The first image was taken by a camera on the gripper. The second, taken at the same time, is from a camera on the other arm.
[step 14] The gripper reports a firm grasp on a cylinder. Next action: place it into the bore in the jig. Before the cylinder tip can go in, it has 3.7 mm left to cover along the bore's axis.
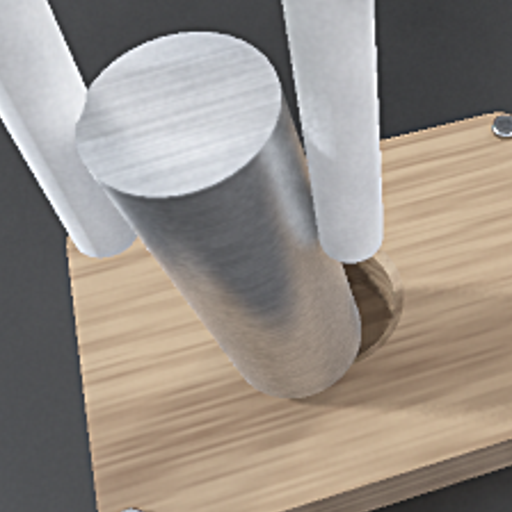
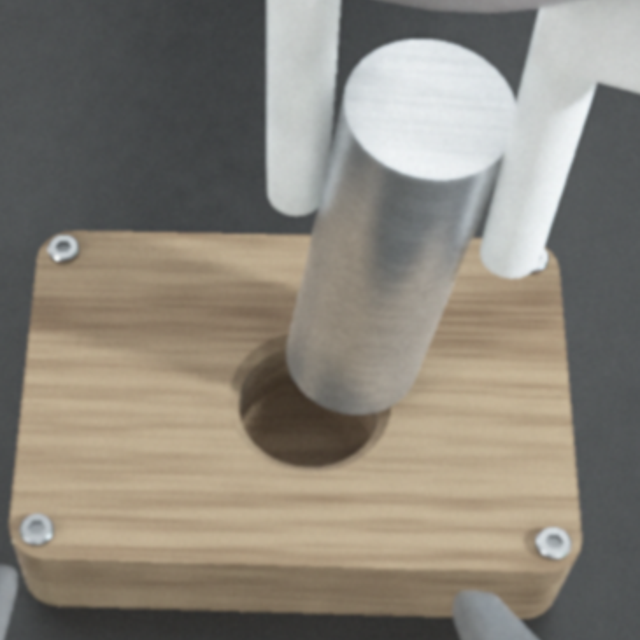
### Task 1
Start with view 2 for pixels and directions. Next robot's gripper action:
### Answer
Swing the cylinder's top 5 degrees left, pivoting on its tip. Shift the cylinder 7.3 mm left and 9.0 mm closer to the camera. Then slide it straight in.
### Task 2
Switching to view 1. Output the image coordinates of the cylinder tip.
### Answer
(296, 335)
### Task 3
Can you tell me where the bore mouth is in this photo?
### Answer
(327, 297)
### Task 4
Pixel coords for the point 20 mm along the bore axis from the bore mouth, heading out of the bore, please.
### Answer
(318, 252)
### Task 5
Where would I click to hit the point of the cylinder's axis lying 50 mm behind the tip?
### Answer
(228, 205)
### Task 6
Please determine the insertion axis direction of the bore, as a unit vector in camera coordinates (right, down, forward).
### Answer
[-0.02, 0.51, 0.86]
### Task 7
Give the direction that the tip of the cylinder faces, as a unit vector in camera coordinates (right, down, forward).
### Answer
[0.07, 0.51, 0.86]
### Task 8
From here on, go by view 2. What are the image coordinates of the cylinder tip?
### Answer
(352, 355)
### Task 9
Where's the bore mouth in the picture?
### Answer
(309, 400)
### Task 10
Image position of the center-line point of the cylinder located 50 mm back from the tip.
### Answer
(401, 201)
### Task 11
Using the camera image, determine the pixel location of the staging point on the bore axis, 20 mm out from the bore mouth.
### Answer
(315, 344)
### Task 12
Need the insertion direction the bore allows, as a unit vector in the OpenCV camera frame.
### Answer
[0.02, 0.43, 0.90]
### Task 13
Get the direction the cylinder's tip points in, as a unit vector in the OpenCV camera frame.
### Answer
[-0.06, 0.40, 0.91]
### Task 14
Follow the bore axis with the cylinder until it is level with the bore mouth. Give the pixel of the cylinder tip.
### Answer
(351, 365)
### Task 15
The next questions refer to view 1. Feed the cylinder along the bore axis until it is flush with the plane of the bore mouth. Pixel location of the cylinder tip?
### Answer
(298, 342)
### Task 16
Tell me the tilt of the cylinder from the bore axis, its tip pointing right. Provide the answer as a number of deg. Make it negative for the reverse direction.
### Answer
5
